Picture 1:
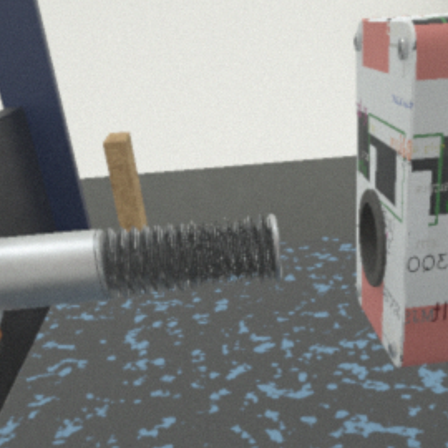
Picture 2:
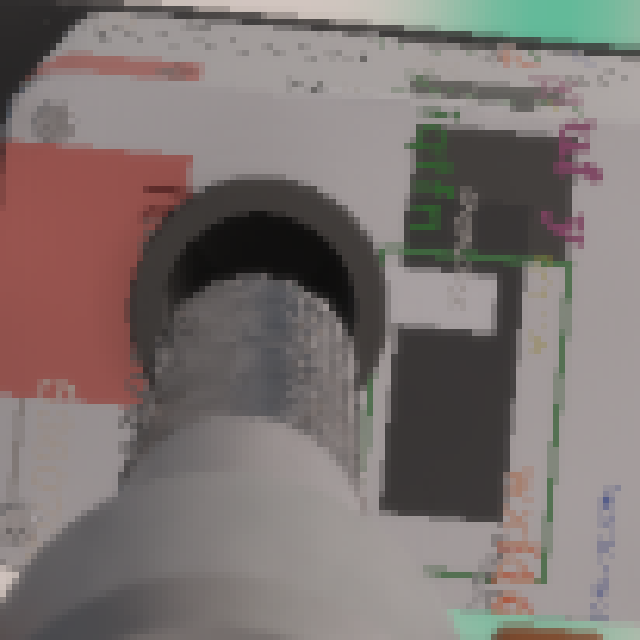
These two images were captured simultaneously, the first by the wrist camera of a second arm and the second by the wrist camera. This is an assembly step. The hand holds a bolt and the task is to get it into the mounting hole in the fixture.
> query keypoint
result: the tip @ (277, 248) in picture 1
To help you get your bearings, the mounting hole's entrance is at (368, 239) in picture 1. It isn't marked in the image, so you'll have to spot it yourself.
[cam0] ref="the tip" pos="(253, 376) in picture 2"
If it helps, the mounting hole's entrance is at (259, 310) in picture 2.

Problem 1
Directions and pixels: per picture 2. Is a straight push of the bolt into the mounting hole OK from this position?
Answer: Yes. It's lined up and straight, so push it straight in.
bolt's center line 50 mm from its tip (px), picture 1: (100, 265)
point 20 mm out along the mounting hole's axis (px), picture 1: (301, 245)
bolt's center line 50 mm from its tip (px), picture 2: (237, 551)
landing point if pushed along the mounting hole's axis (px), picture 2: (259, 310)
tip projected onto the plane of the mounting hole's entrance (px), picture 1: (368, 239)

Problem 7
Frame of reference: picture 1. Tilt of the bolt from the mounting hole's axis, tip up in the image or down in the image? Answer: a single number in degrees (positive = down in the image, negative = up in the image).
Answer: 0
